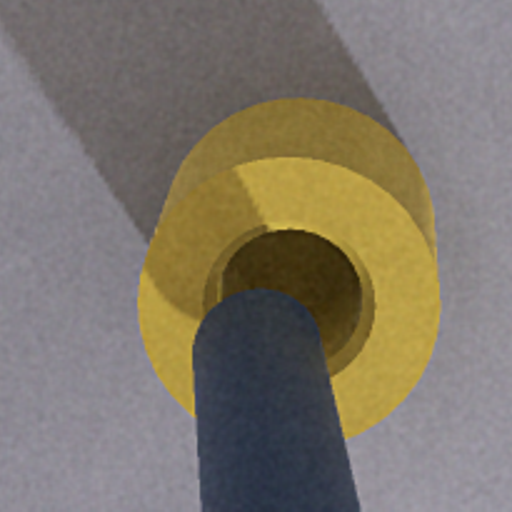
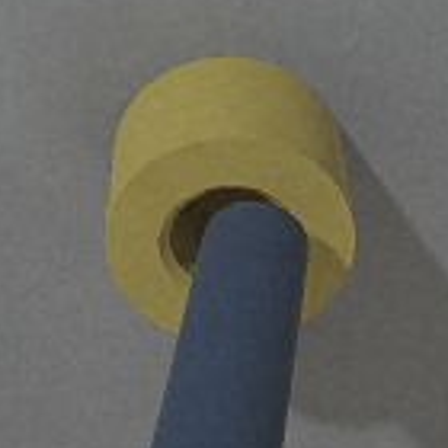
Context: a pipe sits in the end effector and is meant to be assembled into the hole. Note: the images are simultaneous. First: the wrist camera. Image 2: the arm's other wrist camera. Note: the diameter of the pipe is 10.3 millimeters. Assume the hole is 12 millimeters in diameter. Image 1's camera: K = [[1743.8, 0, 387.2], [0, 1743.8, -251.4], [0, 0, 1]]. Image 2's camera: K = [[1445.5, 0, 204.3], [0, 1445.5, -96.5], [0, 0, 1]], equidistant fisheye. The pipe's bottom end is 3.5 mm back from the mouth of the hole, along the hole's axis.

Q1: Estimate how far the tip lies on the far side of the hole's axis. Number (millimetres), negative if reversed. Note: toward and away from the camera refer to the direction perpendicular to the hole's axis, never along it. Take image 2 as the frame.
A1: -2.3

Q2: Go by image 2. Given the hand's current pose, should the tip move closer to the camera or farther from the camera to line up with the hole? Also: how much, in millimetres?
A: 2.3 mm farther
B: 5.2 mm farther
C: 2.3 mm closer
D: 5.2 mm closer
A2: A

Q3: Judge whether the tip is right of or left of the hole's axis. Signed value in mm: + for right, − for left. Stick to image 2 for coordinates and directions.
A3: 2.5

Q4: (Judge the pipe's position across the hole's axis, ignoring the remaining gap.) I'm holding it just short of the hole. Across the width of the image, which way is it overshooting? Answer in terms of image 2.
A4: To the right.

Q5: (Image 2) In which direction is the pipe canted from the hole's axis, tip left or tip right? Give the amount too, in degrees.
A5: 8 degrees right

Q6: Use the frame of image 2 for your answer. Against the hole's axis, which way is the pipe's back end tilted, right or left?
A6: Left
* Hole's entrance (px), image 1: [289, 304]
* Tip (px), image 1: [257, 351]
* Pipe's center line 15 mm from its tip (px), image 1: [270, 440]
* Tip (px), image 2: [255, 245]
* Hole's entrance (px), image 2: [230, 245]
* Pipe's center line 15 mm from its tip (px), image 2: [237, 343]
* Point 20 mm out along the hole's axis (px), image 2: [233, 375]
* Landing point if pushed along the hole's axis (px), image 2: [254, 225]
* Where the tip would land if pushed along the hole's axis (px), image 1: [260, 332]

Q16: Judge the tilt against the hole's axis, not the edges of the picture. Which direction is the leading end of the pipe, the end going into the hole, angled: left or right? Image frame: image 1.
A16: left

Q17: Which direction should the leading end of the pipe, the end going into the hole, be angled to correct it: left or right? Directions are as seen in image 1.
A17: right
